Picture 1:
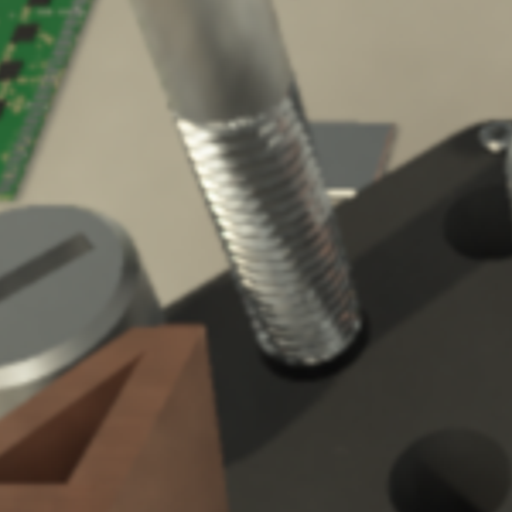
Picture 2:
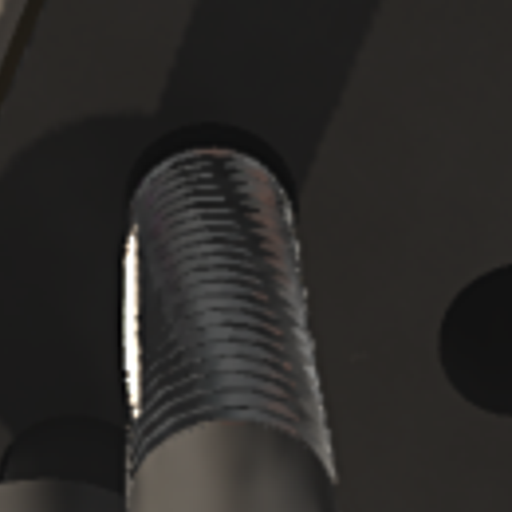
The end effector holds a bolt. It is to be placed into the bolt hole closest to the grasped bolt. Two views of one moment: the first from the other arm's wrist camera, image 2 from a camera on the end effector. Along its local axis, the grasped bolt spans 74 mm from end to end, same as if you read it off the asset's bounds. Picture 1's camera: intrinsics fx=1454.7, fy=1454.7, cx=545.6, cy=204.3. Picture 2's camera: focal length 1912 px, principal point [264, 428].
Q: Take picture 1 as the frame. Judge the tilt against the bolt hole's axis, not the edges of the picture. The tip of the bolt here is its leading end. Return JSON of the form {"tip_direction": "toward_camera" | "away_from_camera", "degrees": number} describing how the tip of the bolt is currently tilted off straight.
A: {"tip_direction": "away_from_camera", "degrees": 5}

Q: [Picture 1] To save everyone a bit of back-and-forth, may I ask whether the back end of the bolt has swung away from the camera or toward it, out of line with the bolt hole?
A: Toward
